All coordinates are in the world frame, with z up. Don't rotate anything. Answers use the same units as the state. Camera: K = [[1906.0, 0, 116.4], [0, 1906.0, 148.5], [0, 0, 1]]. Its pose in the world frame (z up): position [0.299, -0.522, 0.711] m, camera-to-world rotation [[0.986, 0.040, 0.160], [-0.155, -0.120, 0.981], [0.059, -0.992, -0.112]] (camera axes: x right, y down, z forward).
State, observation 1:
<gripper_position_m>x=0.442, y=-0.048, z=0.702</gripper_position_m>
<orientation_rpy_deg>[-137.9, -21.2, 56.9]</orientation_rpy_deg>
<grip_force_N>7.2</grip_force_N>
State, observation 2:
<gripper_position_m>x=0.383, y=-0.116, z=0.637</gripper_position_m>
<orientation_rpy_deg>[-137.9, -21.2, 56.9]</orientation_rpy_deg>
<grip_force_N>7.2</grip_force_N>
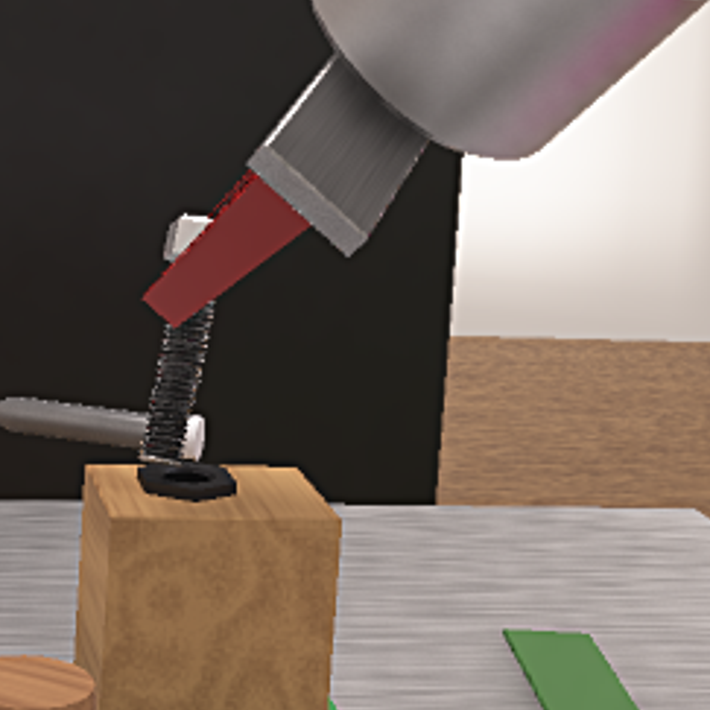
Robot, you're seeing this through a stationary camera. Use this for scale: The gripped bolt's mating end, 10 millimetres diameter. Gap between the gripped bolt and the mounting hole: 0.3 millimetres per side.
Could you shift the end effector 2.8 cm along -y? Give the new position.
x=0.383, y=-0.144, z=0.637
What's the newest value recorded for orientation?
[-137.9, -21.2, 56.9]
